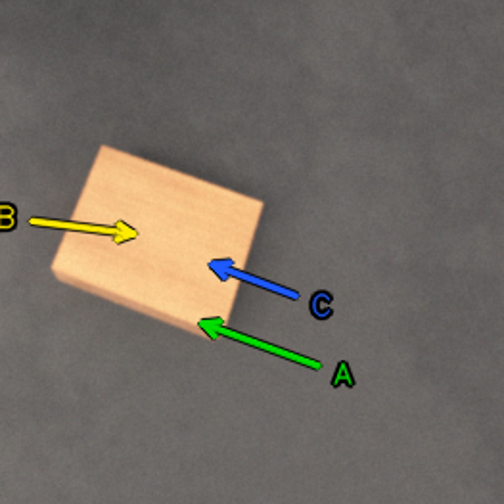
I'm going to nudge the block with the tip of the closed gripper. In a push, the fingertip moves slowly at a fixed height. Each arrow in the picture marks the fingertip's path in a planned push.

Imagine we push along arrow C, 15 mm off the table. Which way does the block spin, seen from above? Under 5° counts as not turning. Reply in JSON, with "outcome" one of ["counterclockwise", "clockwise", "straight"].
{"outcome": "straight"}
